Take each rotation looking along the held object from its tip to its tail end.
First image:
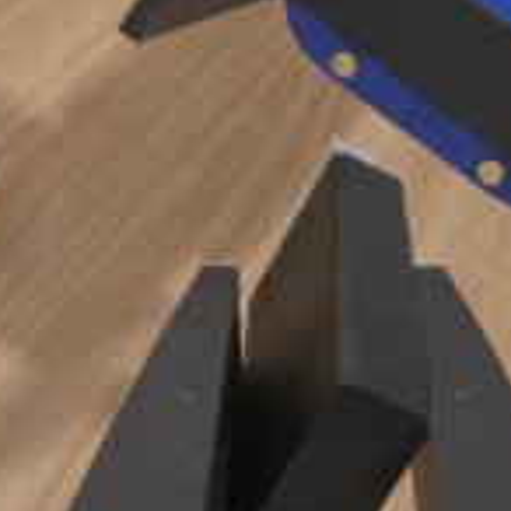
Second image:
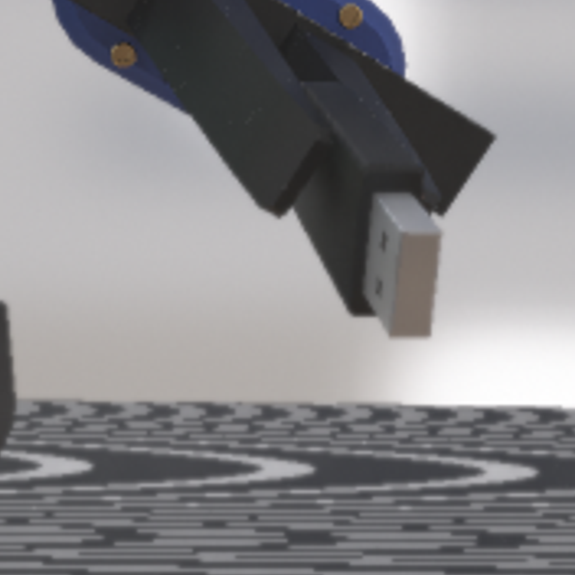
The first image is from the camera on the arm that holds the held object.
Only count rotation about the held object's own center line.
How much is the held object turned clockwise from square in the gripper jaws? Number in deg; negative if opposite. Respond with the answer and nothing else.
-28
